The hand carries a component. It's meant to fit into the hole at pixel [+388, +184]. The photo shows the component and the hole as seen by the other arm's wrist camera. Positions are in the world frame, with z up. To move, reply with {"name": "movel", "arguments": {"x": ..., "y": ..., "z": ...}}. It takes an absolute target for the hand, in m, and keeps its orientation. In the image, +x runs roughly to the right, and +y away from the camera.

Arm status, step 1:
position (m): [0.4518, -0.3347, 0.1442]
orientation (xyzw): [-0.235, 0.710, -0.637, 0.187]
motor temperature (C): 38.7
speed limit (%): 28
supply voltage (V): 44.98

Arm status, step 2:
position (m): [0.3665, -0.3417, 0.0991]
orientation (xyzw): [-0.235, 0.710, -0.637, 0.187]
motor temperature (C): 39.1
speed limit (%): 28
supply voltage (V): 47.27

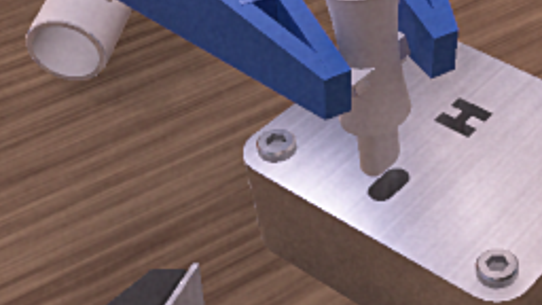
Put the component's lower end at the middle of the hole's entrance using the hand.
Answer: {"name": "movel", "arguments": {"x": 0.3663, "y": -0.3343, "z": 0.0872}}
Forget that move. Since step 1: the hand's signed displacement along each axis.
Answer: [-0.0853, -0.0070, -0.0451]
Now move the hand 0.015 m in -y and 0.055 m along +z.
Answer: {"name": "movel", "arguments": {"x": 0.3665, "y": -0.3567, "z": 0.1541}}
